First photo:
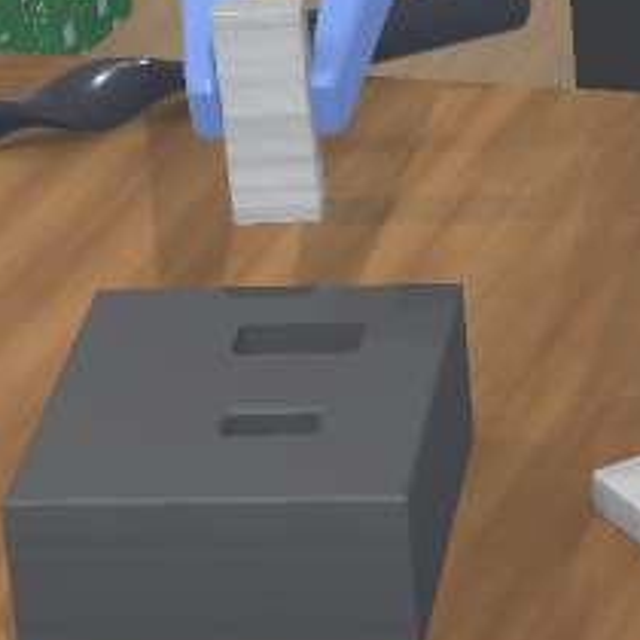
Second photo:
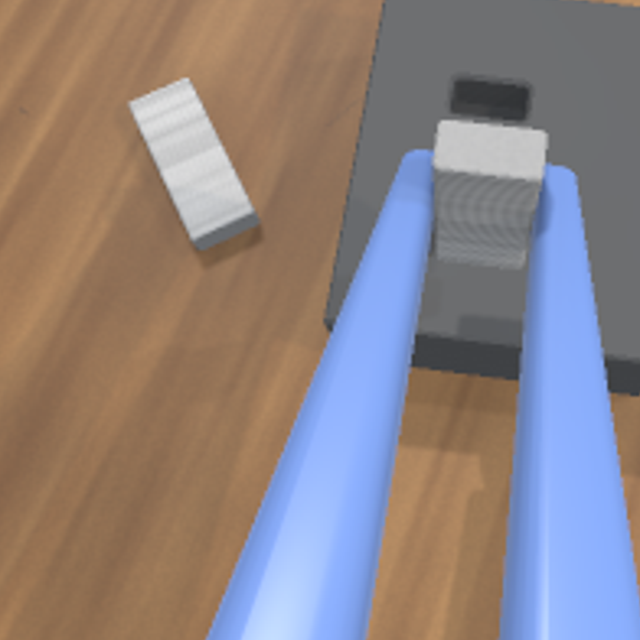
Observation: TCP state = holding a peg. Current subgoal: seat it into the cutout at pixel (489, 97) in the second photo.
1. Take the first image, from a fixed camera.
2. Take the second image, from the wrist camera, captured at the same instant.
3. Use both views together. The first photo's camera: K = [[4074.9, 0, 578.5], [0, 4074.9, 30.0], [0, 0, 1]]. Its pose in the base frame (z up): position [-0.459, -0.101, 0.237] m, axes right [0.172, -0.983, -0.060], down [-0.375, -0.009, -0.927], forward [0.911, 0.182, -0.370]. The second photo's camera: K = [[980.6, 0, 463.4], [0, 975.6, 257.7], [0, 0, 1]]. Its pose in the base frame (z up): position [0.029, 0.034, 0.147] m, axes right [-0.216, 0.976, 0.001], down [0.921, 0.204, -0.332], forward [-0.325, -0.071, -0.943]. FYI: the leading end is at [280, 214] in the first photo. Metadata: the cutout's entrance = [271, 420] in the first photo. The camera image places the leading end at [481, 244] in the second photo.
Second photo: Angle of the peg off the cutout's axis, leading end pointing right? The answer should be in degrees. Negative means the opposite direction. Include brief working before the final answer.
Leading end at [481, 244]
20 mm back along its center line: [487, 181]
If it were straight, that would be at [484, 180]
The difference has a component of 2.5 px right
At about 9.3 px/mm, that's 2.5 / 9.3 = 0.3 mm
Its top leans asin(0.3 / 20) = 1° that way, so its leading end points left
Final answer: -1
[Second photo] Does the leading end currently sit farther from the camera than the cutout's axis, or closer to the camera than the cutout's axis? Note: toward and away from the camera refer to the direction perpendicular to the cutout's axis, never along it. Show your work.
The second photo: leading end at [481, 244], cutout at [489, 97]
The first photo: leading end at [280, 214], cutout at [271, 420]
Let g be the gap along the axis, d the offset away from the second photo's camera, and s the offset to the right in the second photo
s ≈ -0.1 mm
In the second photo it looks -18.5 mm out along the axis: 0.48 g + 0.88 d = -18.5
In the first photo it looks 25.2 mm out along the axis: 0.89 g - 0.45 d + 0.06 s = 25.2
Solving: g = 13.9 mm, d = -28.6 mm
Final answer: closer
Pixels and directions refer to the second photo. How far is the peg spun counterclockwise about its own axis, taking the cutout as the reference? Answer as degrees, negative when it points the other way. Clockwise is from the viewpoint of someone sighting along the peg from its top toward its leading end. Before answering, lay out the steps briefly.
Across its leading end, its midline runs from [438, 239] to [525, 249]
Matched to the cutout, that would run from [438, 239] to [525, 250]
So it's rolled about 1° counterclockwise
Final answer: 1
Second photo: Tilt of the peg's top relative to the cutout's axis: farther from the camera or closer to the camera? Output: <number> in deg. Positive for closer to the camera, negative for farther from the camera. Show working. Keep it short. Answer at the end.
If it were straight, the peg would be seen about 20° from end-on
It's seen about 20° from end-on
Its top leans 20 - 20 = 0°
Final answer: 0
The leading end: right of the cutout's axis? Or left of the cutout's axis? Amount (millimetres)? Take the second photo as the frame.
0.1 mm left
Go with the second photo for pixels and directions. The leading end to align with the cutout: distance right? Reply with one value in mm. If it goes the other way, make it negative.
0.1
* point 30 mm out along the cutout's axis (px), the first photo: [248, 190]
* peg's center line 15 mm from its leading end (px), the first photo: [268, 103]
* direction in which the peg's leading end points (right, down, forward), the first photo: [0.07, 0.93, 0.37]
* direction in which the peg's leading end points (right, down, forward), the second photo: [-0.01, 0.33, 0.94]
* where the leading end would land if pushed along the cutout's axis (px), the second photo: [479, 278]
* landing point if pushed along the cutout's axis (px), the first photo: [290, 315]
